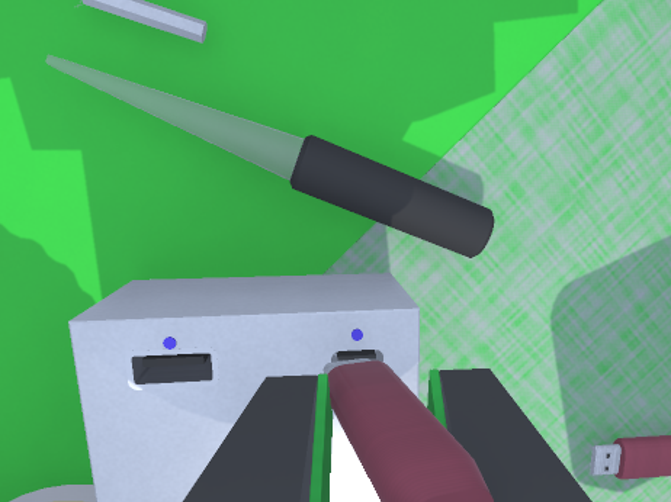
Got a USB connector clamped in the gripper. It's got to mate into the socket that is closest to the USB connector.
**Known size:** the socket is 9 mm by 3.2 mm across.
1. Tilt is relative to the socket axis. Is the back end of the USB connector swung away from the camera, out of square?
Yes
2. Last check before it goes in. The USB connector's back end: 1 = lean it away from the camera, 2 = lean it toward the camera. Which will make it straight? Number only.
2
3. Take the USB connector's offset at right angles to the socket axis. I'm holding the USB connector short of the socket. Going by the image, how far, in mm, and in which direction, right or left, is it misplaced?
2 mm, left
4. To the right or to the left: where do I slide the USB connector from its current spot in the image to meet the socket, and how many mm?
To the right, 2 mm
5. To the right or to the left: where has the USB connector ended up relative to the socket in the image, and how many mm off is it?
To the left, 2 mm
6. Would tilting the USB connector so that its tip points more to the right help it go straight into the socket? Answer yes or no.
yes
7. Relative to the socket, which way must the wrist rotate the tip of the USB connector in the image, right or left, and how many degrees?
Right, 9 degrees
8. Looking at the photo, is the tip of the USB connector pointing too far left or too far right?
It's pointing too far left.
